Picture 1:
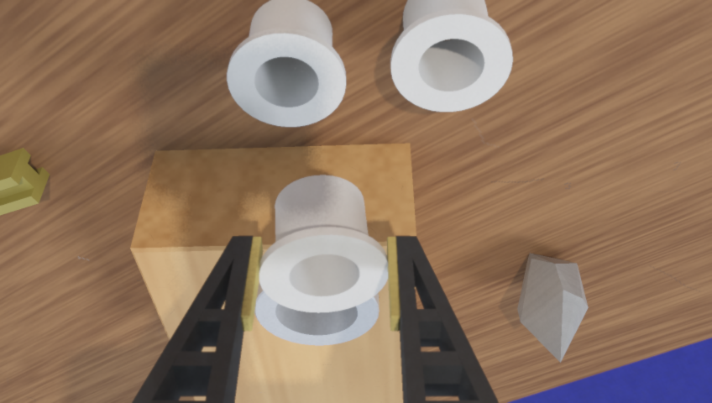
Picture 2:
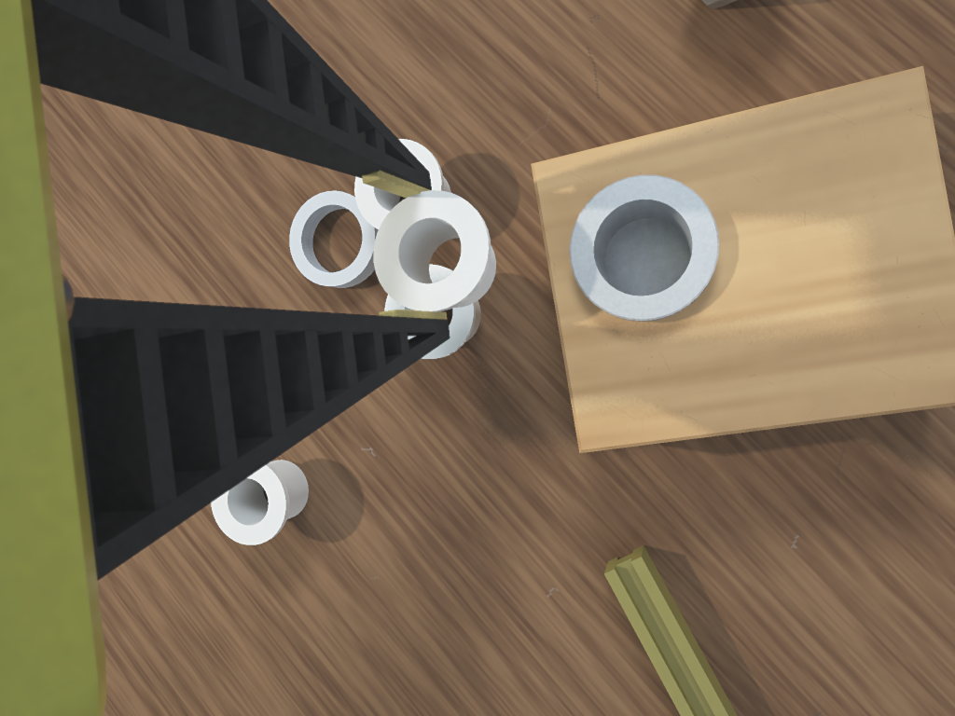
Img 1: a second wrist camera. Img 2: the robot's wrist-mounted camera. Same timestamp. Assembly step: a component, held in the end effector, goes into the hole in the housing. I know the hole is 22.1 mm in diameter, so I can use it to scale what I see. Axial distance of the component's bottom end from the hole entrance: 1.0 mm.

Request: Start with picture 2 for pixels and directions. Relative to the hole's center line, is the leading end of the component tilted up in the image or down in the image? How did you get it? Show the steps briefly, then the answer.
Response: Leading end at (457, 267)
10 mm back along its center line: (443, 259)
If it were straight, that would be at (443, 262)
The difference has a component of 3.6 px up in the image
At about 4.32 px/mm, that's 3.6 / 4.32 = 0.8 mm
Its back end leans asin(0.8 / 10) = 5° that way, so its leading end points down in the image
Final answer: down
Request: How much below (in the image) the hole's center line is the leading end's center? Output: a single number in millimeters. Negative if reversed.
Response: +3.2
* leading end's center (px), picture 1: (319, 206)
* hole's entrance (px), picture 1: (316, 313)
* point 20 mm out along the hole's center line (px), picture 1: (313, 380)
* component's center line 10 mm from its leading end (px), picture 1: (322, 240)
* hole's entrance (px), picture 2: (642, 247)
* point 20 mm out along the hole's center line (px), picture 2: (636, 234)
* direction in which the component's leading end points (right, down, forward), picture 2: [0.28, 0.06, 0.96]
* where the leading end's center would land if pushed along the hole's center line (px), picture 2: (458, 267)
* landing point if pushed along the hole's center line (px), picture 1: (319, 202)
